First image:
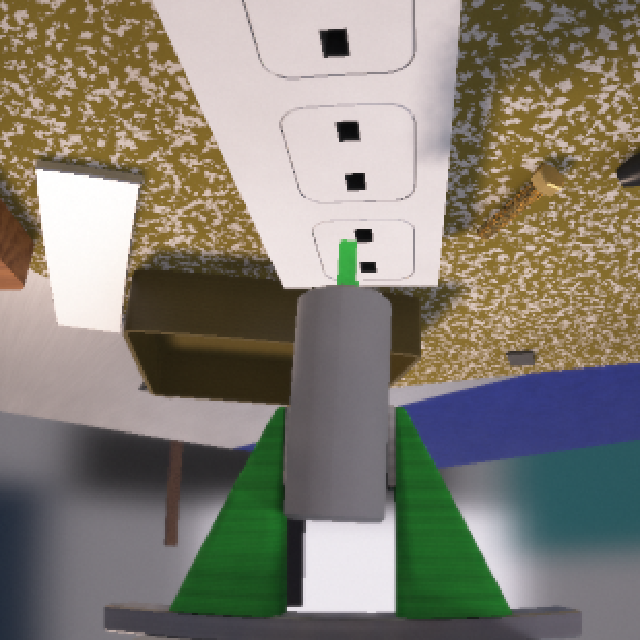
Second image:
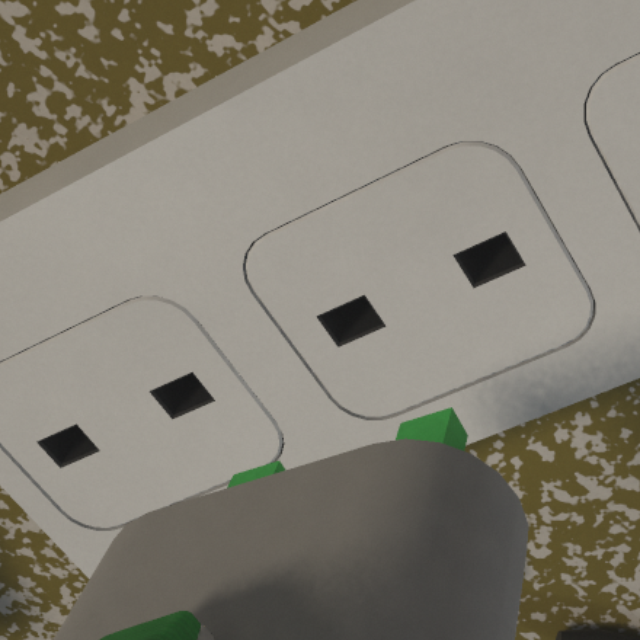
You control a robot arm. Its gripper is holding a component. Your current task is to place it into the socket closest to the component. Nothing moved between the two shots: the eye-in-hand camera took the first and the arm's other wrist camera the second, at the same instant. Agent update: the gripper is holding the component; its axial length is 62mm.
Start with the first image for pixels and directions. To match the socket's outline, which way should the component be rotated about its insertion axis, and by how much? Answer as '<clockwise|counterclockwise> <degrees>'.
counterclockwise 3.6

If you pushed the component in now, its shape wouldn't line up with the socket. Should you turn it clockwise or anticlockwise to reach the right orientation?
Turn it anticlockwise.

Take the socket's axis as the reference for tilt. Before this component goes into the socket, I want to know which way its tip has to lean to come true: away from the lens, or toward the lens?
Away from the lens

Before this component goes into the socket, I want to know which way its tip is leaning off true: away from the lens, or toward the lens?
Toward the lens

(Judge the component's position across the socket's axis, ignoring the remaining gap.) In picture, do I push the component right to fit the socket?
No

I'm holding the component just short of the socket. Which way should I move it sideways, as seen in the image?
Left.

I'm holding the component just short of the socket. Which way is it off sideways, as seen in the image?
Right.

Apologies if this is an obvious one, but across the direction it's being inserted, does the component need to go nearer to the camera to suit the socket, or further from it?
nearer

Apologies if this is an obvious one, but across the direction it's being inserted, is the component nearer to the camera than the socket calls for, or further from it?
further
